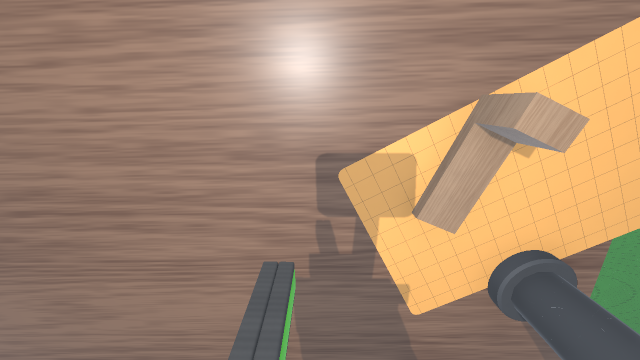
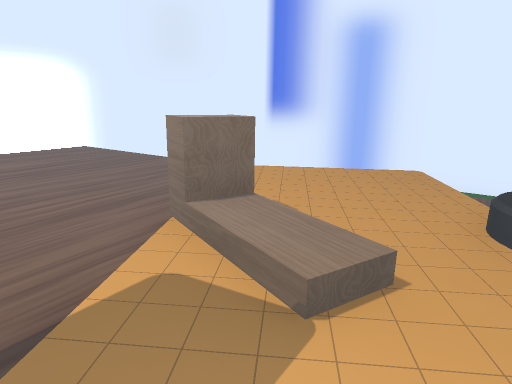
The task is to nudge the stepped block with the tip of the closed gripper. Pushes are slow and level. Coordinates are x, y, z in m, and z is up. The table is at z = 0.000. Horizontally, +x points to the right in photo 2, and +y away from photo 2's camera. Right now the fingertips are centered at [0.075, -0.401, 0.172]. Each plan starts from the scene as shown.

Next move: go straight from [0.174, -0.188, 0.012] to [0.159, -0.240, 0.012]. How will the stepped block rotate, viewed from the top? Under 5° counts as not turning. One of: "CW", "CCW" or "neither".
CCW

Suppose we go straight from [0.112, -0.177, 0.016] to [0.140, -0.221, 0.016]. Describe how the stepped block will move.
It slides along with almost no turn.

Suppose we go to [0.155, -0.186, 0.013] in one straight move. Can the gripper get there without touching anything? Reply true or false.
false

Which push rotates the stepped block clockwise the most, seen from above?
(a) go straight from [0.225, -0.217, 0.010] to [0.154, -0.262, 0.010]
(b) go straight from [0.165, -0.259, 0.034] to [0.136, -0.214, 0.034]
(a)

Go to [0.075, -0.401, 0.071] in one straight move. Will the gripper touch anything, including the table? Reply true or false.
false

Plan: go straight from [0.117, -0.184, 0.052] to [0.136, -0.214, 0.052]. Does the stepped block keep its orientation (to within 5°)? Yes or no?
Yes
